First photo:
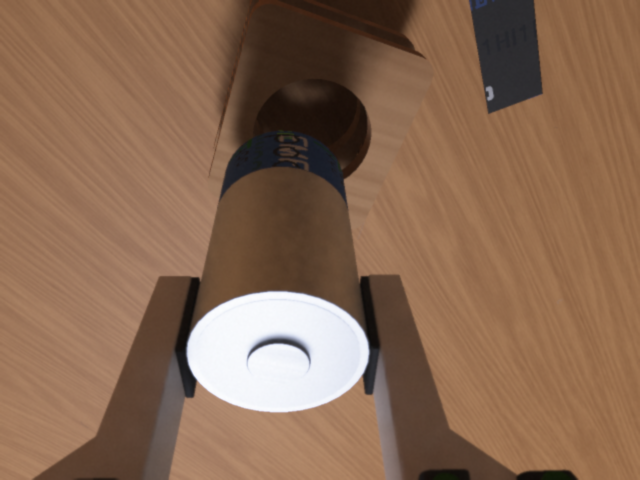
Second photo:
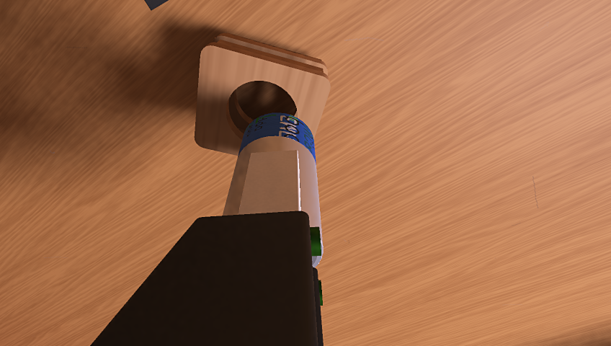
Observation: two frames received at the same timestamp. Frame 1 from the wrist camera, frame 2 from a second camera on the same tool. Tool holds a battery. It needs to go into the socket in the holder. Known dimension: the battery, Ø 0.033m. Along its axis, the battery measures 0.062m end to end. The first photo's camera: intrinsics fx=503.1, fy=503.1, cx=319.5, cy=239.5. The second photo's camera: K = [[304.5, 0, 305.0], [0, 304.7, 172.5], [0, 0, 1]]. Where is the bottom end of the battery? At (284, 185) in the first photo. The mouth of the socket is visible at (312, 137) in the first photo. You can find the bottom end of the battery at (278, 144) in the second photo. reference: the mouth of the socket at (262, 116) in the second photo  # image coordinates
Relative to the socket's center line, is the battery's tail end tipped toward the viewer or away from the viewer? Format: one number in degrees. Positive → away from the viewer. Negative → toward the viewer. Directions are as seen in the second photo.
3
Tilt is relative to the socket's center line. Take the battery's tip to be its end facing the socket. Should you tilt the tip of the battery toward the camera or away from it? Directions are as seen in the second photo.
away
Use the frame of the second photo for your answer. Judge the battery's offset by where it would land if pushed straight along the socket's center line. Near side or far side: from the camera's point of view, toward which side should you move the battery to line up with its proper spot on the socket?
Near side
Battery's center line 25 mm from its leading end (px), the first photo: (282, 239)
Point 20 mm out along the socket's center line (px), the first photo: (319, 170)
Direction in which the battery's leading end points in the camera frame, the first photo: [-0.04, -0.60, 0.80]
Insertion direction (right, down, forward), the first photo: [-0.10, -0.59, 0.80]
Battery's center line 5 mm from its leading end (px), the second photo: (278, 150)
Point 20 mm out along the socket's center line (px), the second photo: (256, 135)
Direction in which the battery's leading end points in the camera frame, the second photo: [-0.02, -0.62, 0.79]
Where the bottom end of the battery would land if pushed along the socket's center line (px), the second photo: (280, 131)
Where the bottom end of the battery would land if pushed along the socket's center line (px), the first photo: (282, 163)
